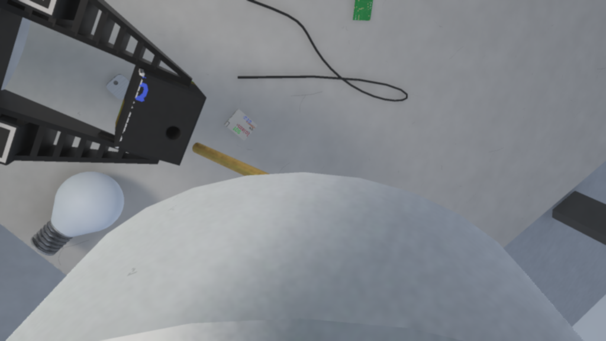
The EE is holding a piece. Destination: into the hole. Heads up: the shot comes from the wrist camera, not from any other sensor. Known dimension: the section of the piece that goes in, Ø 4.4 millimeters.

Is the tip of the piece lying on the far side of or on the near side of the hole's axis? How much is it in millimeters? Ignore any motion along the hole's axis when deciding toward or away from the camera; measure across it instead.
5.3 mm to the far side
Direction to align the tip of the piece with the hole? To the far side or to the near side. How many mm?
5.3 mm to the near side
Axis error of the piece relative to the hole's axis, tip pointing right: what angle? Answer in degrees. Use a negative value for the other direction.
-26
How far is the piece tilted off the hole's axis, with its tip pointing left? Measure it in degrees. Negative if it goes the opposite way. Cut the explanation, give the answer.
26
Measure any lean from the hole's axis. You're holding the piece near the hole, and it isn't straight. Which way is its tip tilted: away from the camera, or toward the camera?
toward
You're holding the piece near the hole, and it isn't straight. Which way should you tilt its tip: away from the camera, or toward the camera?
away
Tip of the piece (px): [196, 147]
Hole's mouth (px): [173, 133]
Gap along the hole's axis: 11.5 mm
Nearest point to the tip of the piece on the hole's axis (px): [176, 142]
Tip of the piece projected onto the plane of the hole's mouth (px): [192, 138]
